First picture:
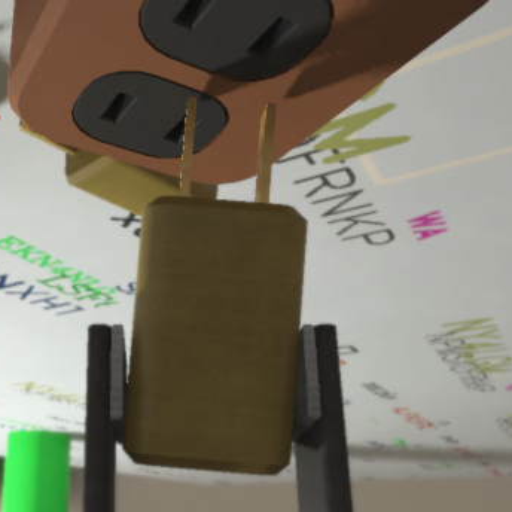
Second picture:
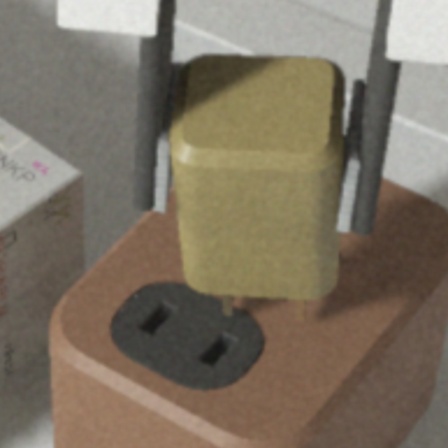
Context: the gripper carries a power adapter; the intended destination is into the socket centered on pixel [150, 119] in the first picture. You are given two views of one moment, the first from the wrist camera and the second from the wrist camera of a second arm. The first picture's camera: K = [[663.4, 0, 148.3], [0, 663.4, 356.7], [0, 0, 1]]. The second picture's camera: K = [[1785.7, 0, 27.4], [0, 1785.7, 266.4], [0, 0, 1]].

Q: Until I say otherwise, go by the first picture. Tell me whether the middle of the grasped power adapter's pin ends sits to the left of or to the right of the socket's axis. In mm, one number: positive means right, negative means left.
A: +13.4
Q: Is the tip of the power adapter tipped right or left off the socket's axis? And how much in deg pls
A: 4° right
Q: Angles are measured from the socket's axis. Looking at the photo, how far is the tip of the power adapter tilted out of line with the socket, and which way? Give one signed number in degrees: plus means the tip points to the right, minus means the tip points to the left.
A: 4°
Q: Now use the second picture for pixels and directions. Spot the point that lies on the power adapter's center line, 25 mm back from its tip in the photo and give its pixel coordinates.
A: [262, 226]
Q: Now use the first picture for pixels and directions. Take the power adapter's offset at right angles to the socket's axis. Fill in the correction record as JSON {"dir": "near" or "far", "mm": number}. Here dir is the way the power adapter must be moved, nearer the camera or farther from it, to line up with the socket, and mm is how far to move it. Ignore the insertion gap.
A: {"dir": "far", "mm": 6.3}
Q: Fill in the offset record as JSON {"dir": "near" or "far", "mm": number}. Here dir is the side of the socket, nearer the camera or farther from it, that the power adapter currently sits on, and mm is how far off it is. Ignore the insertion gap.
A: {"dir": "near", "mm": 6.3}
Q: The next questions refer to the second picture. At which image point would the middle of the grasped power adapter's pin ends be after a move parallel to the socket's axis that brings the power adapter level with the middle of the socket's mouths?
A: [264, 311]
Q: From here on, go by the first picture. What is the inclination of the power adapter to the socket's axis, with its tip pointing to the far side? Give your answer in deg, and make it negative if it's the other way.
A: -12
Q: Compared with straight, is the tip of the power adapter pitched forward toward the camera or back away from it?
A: The tip is pitched forward toward the camera.
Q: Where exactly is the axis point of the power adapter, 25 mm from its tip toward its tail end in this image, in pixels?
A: [218, 257]
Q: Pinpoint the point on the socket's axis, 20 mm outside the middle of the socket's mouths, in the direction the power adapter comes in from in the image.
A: [148, 223]
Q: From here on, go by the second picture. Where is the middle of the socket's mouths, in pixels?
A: [187, 333]
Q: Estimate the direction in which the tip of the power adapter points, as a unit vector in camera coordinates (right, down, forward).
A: [0.13, 0.53, 0.84]
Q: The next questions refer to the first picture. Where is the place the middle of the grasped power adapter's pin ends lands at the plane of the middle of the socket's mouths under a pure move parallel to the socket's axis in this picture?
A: [229, 95]
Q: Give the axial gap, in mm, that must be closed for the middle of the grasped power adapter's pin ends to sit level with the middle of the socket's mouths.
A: 2.3 mm
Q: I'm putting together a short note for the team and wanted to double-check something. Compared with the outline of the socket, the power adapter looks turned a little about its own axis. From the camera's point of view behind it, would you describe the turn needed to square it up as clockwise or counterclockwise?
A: Clockwise
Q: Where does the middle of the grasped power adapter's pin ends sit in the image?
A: [230, 106]
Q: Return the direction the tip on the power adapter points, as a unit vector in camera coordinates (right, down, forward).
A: [0.08, -1.00, 0.05]
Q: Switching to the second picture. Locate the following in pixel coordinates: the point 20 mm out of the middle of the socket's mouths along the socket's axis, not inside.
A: [191, 254]
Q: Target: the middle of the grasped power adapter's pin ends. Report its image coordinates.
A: [265, 303]
